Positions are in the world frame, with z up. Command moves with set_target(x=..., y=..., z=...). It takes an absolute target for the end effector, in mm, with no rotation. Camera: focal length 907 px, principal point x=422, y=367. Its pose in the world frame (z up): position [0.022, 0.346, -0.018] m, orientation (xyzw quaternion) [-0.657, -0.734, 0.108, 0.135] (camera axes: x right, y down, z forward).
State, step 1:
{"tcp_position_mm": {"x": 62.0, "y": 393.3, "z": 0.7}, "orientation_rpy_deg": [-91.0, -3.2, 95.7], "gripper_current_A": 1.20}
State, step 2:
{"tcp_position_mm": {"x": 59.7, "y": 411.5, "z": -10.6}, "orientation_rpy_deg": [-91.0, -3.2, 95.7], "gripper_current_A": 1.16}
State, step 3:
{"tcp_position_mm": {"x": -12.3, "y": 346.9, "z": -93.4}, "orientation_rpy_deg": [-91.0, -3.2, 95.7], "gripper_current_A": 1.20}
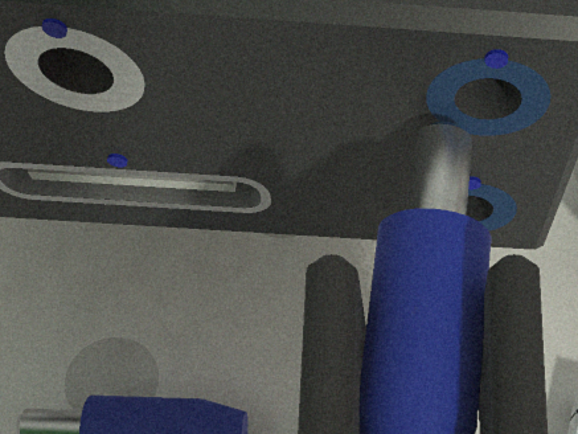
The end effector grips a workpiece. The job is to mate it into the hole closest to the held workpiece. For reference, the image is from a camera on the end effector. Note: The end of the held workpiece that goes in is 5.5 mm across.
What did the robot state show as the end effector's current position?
{"x": -12.3, "y": 346.9, "z": -93.4}
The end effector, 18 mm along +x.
set_target(x=5.7, y=346.9, z=-93.4)
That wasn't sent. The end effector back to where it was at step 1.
set_target(x=62.0, y=393.3, z=0.7)
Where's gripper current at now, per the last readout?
1.20 A
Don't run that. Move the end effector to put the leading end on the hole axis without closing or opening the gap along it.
set_target(x=-12.5, y=350.6, z=-89.6)
